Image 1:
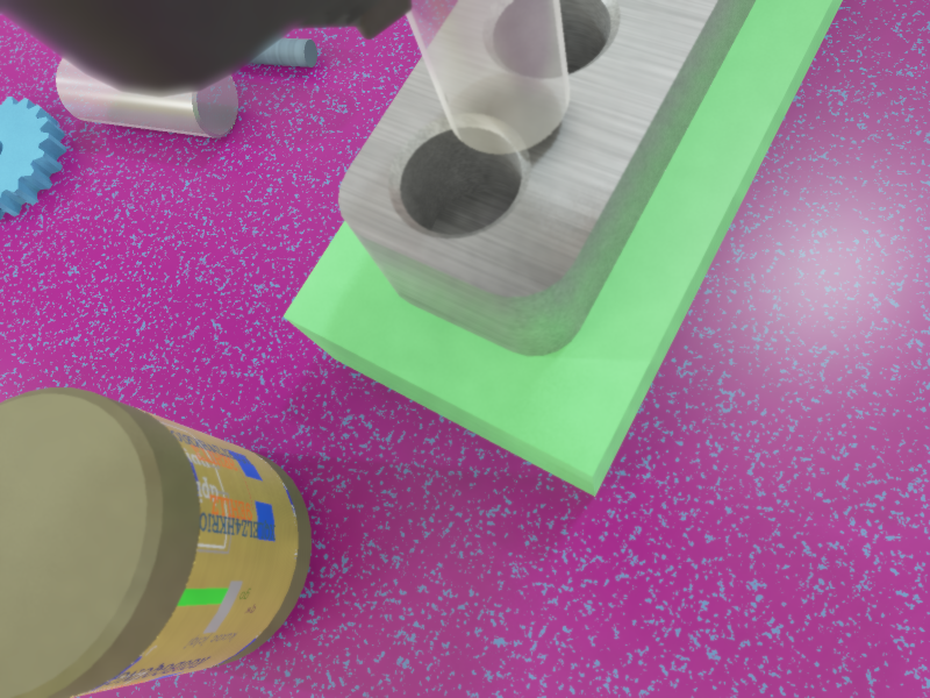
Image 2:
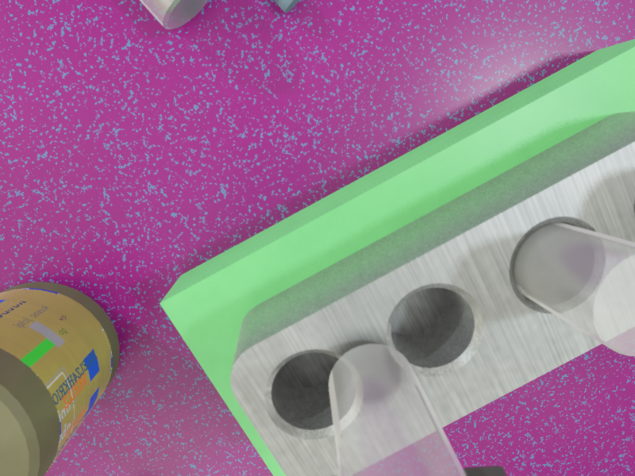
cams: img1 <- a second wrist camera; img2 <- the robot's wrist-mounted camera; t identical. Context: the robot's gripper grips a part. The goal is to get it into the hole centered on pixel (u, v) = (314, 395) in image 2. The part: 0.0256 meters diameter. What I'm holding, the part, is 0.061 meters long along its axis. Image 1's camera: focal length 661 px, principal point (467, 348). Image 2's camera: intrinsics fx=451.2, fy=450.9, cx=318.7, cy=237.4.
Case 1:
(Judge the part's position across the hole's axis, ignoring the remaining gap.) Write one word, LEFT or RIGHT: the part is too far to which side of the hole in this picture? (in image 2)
RIGHT
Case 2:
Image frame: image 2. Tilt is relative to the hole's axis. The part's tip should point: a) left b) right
a
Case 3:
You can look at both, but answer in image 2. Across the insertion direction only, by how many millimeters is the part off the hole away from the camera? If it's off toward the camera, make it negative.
-1.3 mm
